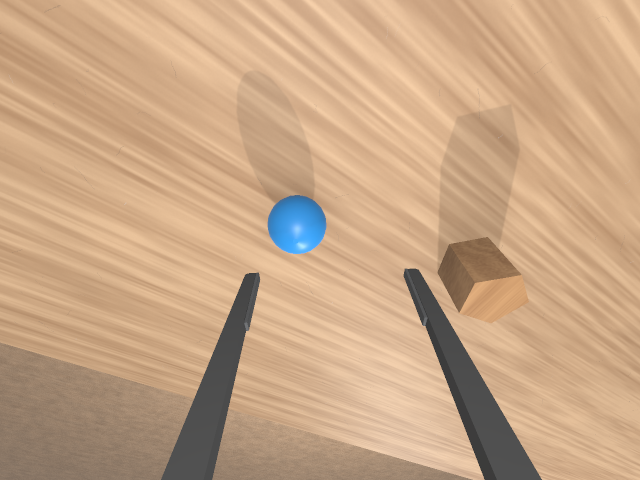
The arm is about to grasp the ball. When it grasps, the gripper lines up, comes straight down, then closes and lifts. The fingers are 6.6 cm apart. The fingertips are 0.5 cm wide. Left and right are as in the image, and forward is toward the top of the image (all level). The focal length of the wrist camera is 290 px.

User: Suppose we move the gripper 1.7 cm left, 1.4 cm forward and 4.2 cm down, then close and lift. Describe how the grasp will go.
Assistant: A finger catches its edge, and pushes it aside.

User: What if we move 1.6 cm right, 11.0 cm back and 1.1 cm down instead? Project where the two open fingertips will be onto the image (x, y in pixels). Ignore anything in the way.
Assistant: [303, 383] and [397, 380]

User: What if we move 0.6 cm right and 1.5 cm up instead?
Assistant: [268, 299] and [427, 295]

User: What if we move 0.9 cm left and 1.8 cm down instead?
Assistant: [247, 253] and [377, 249]

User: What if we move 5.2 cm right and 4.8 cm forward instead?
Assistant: [385, 175] and [565, 170]
